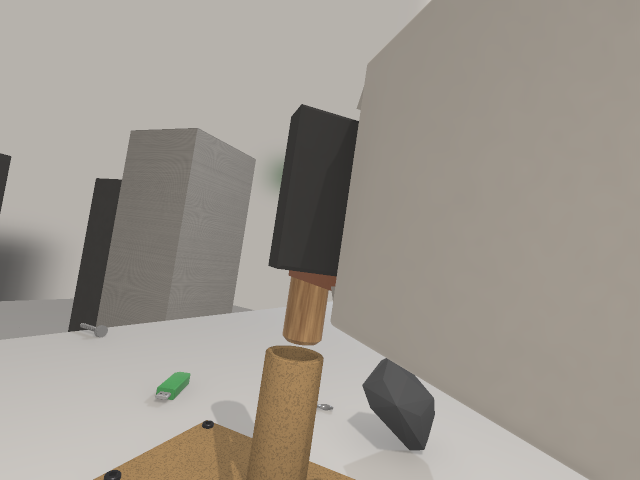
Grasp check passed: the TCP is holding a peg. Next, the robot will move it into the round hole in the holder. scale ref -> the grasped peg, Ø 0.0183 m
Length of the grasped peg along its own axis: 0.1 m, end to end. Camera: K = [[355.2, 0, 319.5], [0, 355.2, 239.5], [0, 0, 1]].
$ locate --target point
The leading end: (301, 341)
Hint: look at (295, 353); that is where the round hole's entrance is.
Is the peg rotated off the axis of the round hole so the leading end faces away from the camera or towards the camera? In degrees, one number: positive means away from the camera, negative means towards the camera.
0

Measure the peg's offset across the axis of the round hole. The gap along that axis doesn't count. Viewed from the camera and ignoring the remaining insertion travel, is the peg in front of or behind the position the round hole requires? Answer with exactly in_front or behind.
in_front

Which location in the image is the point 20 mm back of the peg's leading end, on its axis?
(307, 298)

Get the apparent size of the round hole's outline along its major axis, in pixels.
44 px

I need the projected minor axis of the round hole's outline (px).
12 px

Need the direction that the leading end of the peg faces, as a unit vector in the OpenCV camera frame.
[-0.15, 0.99, -0.05]

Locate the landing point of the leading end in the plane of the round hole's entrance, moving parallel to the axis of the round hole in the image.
(299, 356)
